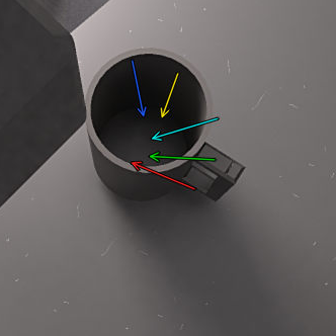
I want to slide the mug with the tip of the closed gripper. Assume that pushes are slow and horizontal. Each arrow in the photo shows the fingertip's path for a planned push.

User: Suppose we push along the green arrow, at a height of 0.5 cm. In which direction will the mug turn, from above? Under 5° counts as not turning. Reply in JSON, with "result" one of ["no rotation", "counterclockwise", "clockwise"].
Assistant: {"result": "no rotation"}

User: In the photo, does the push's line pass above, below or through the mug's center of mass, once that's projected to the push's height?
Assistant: Through it

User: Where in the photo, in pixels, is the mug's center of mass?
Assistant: (152, 141)

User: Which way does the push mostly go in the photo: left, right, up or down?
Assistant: left
